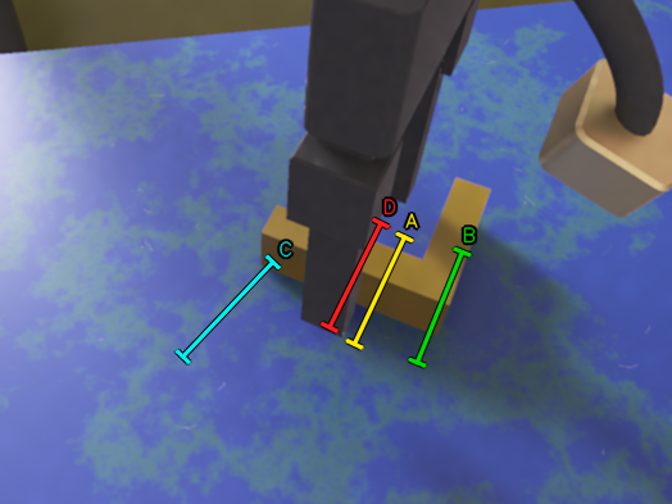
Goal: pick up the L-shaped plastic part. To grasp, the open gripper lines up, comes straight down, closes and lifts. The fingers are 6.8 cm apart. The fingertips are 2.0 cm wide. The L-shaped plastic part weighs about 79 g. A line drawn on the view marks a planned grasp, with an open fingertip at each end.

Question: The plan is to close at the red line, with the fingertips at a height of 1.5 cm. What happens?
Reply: It's held firmly, and lifts cleanly.
